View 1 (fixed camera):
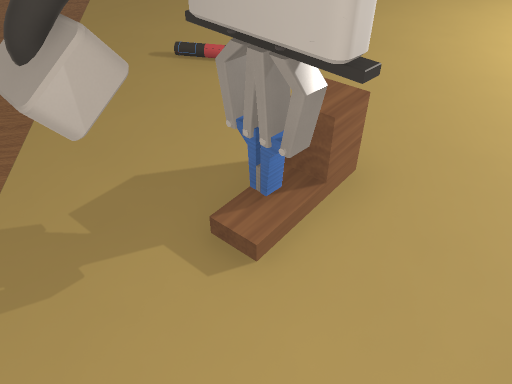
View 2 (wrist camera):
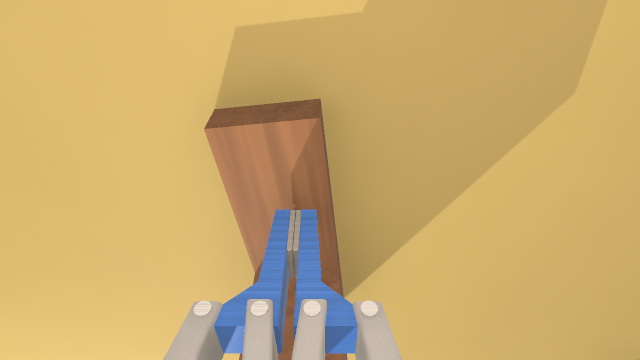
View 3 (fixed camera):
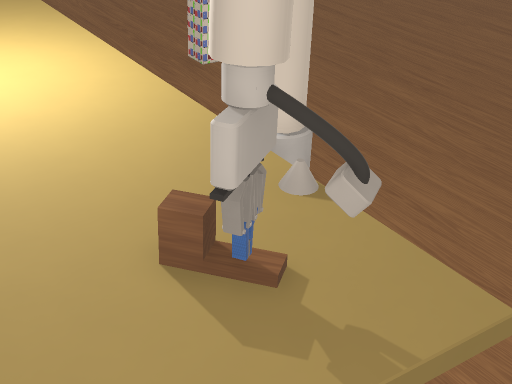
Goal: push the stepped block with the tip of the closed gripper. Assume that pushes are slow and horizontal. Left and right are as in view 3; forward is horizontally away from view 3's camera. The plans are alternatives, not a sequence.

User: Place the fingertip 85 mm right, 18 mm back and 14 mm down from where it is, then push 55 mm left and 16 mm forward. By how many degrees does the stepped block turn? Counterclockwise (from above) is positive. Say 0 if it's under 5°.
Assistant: 0

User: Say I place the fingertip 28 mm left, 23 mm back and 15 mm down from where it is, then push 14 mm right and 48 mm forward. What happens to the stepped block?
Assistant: It slides, and turns counterclockwise by about 45° (seen from above).

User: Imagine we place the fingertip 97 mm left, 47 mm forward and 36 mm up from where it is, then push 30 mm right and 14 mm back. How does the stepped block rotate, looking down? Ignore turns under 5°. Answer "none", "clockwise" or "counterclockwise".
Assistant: none

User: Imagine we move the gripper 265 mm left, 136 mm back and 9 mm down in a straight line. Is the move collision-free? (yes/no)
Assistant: no

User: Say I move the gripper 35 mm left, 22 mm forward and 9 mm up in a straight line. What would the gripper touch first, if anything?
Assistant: The stepped block

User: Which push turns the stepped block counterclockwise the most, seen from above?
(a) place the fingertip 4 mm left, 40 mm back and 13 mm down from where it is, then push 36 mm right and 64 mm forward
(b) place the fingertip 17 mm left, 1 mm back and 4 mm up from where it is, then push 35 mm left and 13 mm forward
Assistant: (a)
